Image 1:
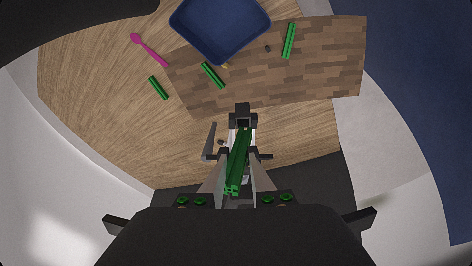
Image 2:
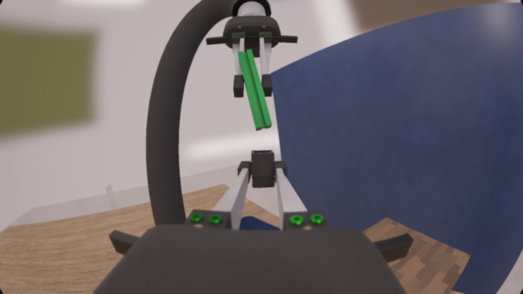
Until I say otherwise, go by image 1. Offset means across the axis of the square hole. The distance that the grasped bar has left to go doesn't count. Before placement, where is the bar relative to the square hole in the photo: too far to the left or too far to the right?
It's too far to the right.
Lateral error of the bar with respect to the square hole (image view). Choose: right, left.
Right
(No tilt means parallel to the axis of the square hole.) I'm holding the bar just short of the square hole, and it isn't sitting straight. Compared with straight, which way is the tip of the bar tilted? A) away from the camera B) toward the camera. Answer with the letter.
A
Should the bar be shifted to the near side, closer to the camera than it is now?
No
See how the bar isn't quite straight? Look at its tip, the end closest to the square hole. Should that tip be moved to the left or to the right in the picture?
Left
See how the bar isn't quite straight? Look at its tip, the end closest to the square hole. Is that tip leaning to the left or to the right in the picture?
Right
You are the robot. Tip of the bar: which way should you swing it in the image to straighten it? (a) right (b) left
b
